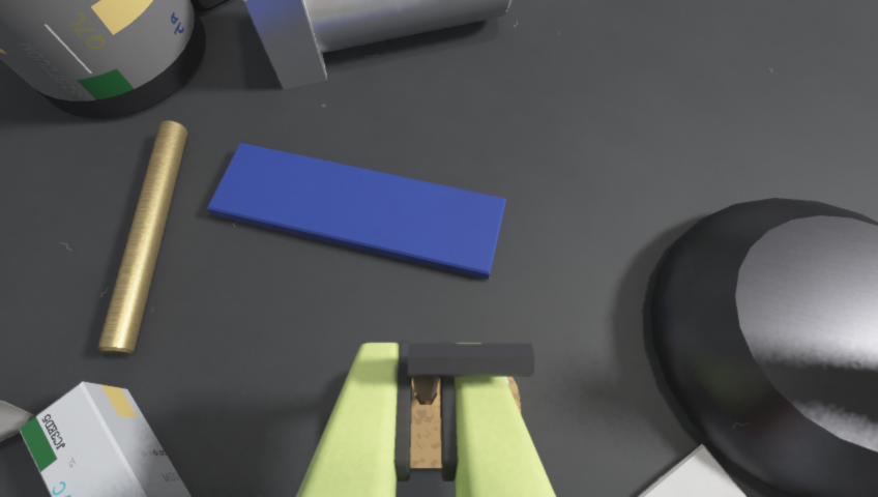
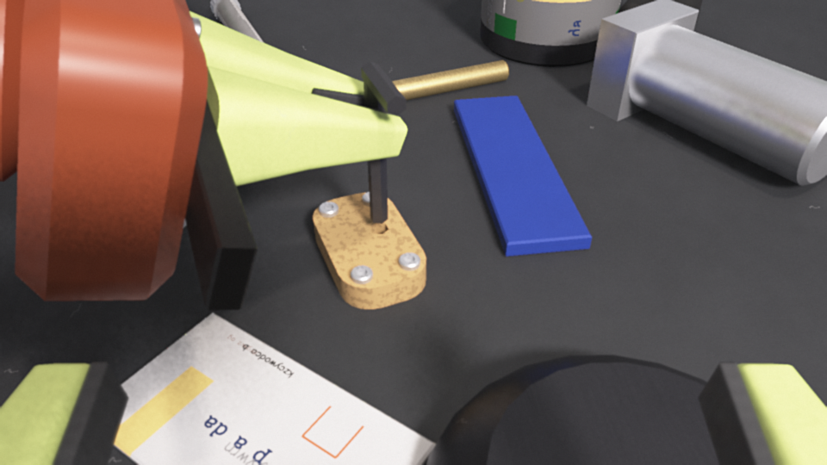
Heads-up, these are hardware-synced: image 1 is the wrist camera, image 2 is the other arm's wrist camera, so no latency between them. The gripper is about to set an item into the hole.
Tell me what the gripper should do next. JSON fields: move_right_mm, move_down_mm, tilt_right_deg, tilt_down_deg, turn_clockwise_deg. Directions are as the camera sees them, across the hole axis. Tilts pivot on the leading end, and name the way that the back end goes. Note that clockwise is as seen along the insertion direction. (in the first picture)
{"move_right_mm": -0.1, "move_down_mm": 0.2, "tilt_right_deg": -2, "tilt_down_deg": 0, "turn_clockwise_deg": 0}
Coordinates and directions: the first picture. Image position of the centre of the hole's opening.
(425, 394)
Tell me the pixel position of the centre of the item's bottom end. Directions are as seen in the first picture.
(425, 391)
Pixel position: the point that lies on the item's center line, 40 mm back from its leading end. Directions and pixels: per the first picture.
(425, 365)
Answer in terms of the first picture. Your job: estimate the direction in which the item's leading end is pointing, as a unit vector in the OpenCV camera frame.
[0.00, 0.39, 0.92]
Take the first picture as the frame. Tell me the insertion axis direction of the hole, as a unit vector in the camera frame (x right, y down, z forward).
[0.03, 0.39, 0.92]
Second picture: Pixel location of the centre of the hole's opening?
(378, 228)
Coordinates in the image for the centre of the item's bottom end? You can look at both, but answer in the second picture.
(379, 219)
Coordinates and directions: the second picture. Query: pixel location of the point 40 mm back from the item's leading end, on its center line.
(374, 94)
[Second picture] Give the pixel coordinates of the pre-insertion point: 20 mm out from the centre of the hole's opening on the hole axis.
(375, 170)
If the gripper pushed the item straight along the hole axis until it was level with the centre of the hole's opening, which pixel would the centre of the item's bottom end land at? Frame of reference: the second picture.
(379, 228)
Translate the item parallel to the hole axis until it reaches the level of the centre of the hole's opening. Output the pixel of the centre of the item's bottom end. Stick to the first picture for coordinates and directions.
(426, 393)
